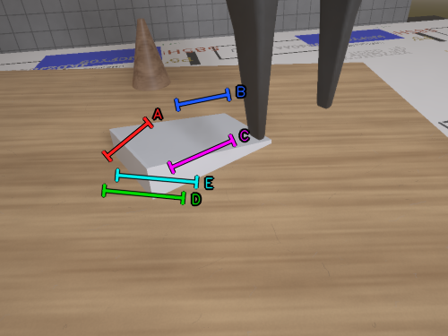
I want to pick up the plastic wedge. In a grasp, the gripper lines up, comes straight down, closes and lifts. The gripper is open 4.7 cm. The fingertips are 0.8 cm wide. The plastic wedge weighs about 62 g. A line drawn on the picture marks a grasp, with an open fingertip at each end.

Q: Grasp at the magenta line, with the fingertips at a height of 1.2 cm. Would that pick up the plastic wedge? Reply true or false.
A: false
